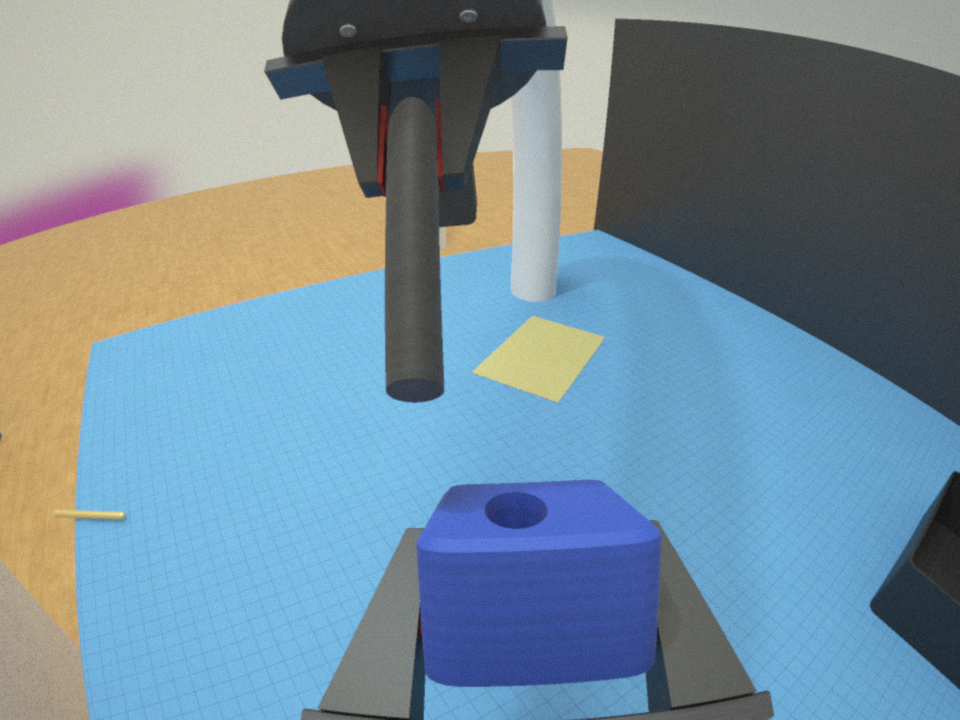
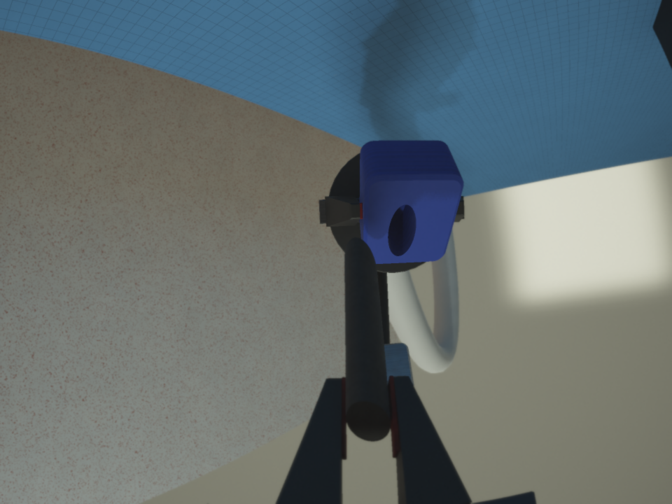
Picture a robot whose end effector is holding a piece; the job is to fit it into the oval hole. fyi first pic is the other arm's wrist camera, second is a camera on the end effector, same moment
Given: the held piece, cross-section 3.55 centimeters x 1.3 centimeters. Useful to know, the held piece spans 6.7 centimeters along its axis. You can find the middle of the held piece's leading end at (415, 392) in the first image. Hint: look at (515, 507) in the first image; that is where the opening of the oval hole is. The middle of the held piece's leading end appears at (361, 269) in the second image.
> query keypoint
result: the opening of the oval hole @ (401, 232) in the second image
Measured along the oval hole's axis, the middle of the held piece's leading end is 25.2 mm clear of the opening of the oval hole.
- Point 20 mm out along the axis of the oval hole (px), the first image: (512, 413)
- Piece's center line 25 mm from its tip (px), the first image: (412, 285)
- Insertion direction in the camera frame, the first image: [0.03, 1.00, -0.07]
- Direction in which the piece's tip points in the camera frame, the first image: [0.05, 0.98, -0.21]
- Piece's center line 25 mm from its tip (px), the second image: (363, 317)
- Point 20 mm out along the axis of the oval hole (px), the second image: (408, 265)
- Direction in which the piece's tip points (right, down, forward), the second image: [0.01, -0.67, 0.74]
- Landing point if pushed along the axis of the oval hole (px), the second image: (357, 226)
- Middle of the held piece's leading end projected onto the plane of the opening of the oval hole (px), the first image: (419, 504)

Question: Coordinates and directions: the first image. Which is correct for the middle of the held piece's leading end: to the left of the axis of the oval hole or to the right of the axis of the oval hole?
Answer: Left

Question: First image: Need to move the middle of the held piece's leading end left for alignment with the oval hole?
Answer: No

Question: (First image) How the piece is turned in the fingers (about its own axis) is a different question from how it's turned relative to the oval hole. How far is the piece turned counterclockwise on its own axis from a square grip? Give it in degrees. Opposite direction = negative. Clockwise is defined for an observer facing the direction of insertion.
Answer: 8

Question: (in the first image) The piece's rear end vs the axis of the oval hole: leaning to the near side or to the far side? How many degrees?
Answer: 8 degrees to the far side

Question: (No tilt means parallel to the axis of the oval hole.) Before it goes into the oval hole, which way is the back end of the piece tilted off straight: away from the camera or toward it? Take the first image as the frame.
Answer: The back end is tilted 8° away from the camera.

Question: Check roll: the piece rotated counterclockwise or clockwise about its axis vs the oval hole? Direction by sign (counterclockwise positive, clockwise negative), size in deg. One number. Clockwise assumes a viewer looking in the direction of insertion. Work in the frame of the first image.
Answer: 8

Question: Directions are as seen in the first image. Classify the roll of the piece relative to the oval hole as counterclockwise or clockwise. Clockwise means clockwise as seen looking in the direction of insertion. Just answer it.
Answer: Counterclockwise

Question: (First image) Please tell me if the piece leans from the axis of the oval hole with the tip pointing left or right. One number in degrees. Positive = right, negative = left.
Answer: 1

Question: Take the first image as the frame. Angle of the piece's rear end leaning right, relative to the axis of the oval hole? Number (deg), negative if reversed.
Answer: -1

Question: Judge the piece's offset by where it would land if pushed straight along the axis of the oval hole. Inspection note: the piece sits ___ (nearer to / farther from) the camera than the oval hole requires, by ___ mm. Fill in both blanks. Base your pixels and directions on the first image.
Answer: Farther from, 6.8 mm

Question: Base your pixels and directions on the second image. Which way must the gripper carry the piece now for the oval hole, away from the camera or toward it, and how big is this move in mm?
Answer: Away from the camera, 8.4 mm.
